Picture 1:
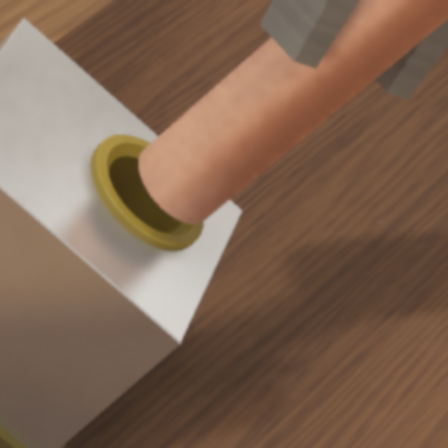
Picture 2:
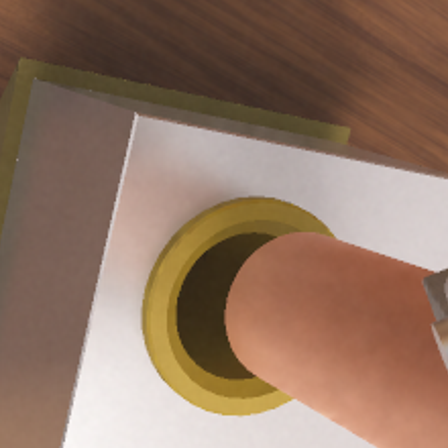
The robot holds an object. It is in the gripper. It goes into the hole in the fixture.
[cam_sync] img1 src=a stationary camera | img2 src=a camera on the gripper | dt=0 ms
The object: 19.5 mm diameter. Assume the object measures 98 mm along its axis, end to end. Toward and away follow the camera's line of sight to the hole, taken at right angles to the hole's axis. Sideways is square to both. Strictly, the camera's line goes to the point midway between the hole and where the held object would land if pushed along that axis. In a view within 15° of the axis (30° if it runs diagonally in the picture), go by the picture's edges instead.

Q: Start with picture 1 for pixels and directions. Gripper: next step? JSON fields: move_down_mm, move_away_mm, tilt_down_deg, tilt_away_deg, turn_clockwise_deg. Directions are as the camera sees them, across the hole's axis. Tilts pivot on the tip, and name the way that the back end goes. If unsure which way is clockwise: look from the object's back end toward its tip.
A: {"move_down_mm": -2.7, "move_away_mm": 2.3, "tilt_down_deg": -2, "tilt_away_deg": 0, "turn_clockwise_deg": 0}
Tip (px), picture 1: (174, 184)
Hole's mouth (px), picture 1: (151, 188)
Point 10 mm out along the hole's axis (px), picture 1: (181, 160)
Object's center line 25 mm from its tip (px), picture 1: (254, 116)
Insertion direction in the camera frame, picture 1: [-0.59, 0.52, 0.61]
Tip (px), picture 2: (296, 309)
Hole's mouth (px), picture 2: (252, 311)
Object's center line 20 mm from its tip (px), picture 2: (377, 346)
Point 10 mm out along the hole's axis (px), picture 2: (286, 331)
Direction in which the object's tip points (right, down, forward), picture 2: [-0.28, -0.28, 0.92]
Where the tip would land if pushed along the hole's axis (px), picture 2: (275, 297)
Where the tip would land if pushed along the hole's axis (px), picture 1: (156, 202)
